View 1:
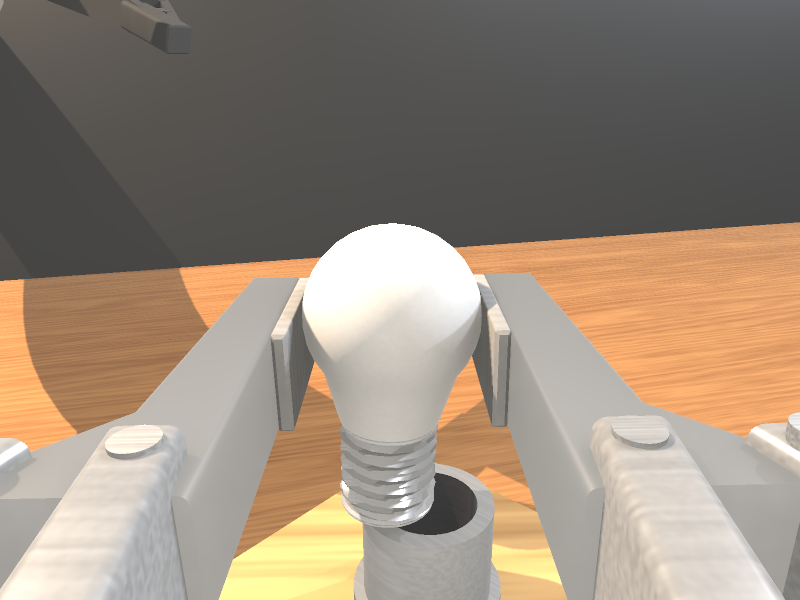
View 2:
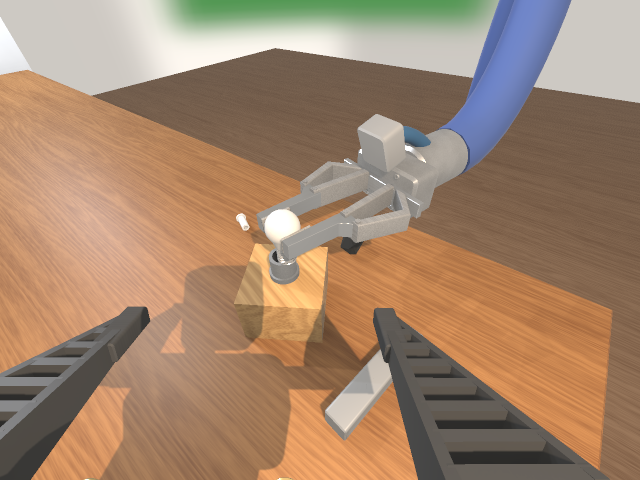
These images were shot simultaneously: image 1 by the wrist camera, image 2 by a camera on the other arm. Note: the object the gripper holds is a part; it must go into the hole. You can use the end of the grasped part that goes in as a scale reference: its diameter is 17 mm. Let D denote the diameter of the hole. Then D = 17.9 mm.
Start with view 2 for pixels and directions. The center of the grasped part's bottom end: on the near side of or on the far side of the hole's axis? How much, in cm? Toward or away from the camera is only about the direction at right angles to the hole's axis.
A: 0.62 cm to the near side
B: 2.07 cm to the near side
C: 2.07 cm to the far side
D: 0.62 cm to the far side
A

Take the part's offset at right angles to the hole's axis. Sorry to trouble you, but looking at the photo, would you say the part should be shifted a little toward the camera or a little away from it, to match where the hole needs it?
away

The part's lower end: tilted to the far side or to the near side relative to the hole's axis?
Near side

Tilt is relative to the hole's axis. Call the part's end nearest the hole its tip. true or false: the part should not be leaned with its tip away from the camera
false

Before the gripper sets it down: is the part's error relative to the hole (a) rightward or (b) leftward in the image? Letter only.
a
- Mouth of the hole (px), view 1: [427, 501]
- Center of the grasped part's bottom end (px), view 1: [387, 498]
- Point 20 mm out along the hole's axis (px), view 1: [429, 402]
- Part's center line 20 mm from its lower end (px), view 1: [389, 399]
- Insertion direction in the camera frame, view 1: [0.00, 0.95, 0.33]
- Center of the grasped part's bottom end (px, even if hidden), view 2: [287, 258]
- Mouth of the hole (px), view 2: [282, 255]
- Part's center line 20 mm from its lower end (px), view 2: [284, 241]
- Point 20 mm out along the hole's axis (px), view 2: [279, 238]
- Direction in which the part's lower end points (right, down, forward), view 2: [0.04, 0.75, 0.66]
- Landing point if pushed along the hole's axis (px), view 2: [287, 259]
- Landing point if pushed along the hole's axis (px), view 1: [387, 505]

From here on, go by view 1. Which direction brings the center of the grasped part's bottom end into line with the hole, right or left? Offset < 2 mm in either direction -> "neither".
Right

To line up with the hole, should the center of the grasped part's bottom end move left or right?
Right
